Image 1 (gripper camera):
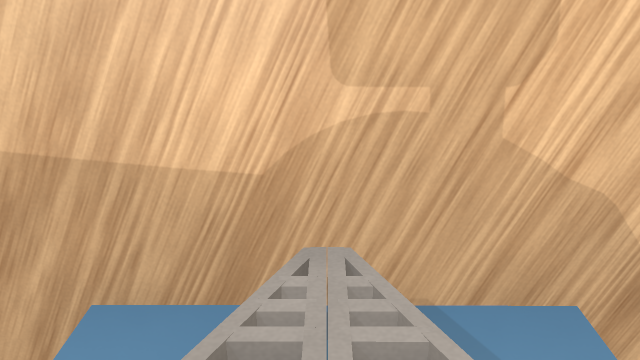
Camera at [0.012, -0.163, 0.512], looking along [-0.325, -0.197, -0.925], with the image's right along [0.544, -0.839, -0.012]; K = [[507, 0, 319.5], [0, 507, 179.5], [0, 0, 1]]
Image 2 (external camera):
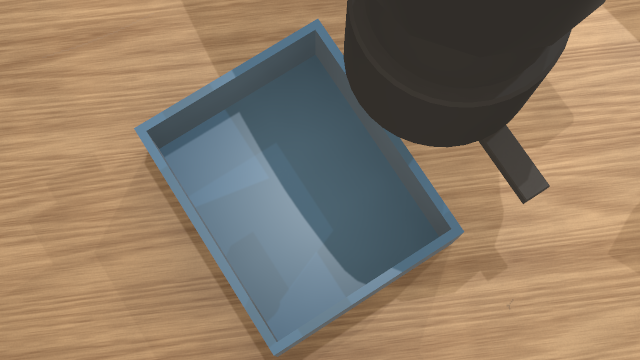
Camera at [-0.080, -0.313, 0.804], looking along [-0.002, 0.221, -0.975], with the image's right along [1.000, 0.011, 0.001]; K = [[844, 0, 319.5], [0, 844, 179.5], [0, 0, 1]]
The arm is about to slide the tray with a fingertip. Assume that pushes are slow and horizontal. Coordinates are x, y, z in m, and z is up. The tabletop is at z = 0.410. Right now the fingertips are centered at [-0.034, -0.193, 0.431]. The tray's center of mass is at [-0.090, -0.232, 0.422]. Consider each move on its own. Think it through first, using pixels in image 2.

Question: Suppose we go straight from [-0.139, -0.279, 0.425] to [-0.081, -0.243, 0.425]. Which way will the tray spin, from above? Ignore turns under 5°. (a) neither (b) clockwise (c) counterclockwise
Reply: Center of mass: [298, 190]
Path: [186, 290] to [318, 213]
Looking along the push, its line passes 0.015 m right of the center of mass.
Pushing on the right turns it counterclockwise.
Answer: c

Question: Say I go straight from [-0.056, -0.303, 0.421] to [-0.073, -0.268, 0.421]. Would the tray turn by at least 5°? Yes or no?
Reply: Center of mass: [298, 190]
Path: [372, 348] to [335, 268]
Looking along the push, its line passes 0.001 m right of the center of mass.
That leaves almost no lever to turn it.
Answer: No

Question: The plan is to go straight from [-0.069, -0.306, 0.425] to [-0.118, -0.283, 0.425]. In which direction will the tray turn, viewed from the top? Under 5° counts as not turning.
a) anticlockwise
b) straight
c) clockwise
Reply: Center of mass: [298, 190]
Path: [344, 354] to [234, 300]
Looking along the push, its line passes 0.058 m left of the center of mass.
Pushing on the left turns it clockwise.
Answer: c

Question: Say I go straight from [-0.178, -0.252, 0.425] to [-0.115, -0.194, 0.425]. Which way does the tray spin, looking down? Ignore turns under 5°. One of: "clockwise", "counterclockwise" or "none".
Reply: Center of mass: [298, 190]
Path: [104, 229] to [245, 110]
Looking along the push, its line passes 0.044 m left of the center of mass.
Pushing on the left turns it clockwise.
Answer: clockwise

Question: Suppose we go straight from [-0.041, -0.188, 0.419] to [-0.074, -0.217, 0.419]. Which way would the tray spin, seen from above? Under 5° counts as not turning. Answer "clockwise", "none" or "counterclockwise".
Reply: Center of mass: [298, 190]
Path: [403, 102] to [333, 162]
The line of the push goes through the center of mass.
That leaves almost no lever to turn it.
Answer: none

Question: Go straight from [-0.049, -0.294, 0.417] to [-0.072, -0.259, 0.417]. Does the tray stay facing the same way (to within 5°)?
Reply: Center of mass: [298, 190]
Path: [387, 329] to [337, 250]
The line of the push goes through the center of mass.
That leaves almost no lever to turn it.
Answer: Yes.

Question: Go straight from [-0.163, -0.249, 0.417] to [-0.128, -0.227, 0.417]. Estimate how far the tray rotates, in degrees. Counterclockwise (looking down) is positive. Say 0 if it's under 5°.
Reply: Center of mass: [298, 190]
Path: [141, 227] to [218, 180]
Looking along the push, its line passes 0.025 m left of the center of mass.
Pushing on the left turns it clockwise.
Answer: -7
